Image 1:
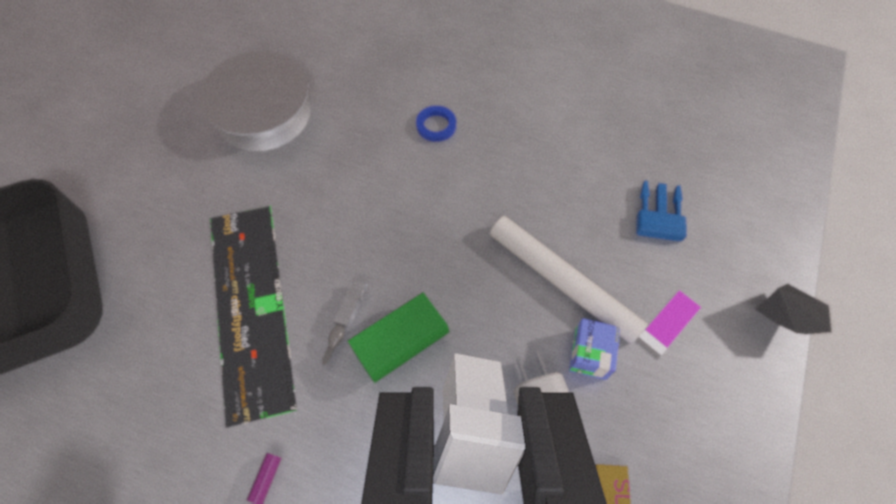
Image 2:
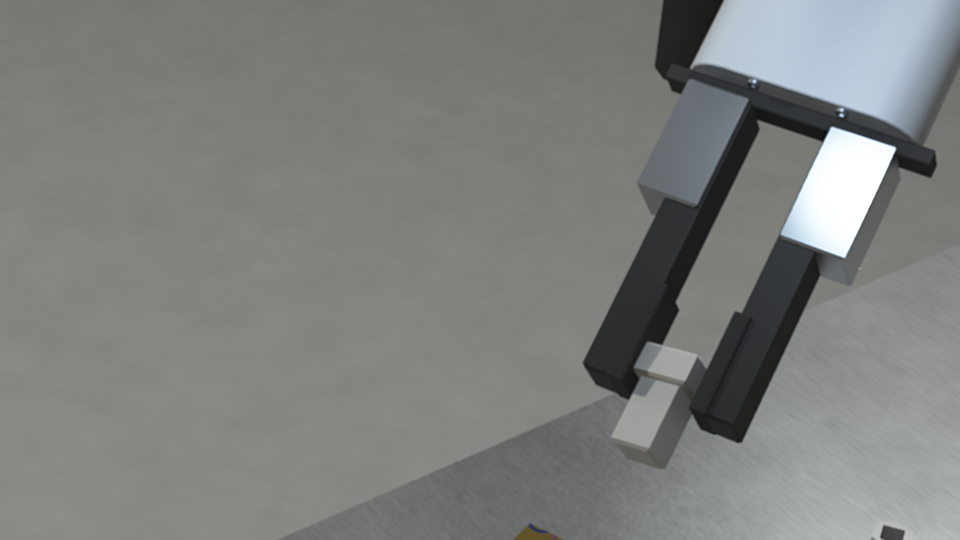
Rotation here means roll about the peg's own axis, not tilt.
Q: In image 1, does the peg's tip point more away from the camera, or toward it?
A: away

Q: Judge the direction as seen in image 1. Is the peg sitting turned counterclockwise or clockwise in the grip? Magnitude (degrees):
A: clockwise, 15°
